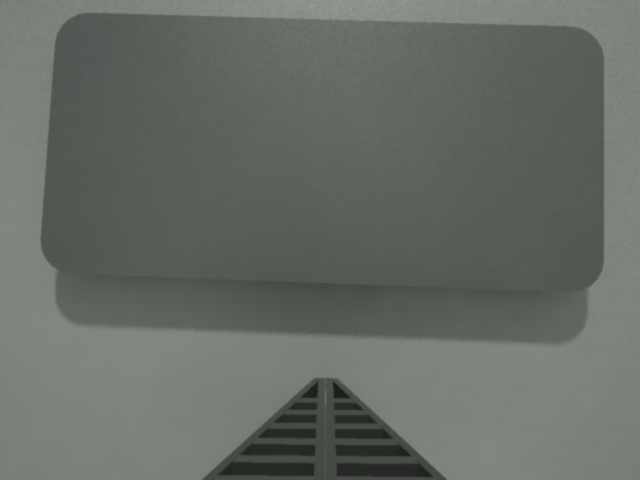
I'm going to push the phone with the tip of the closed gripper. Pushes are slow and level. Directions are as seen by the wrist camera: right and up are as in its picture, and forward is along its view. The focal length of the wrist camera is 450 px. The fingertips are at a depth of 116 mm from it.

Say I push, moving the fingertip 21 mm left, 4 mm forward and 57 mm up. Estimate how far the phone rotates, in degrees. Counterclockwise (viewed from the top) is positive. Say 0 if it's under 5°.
-22

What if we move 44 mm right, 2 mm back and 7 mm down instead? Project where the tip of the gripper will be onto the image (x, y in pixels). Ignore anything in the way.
[500, 417]
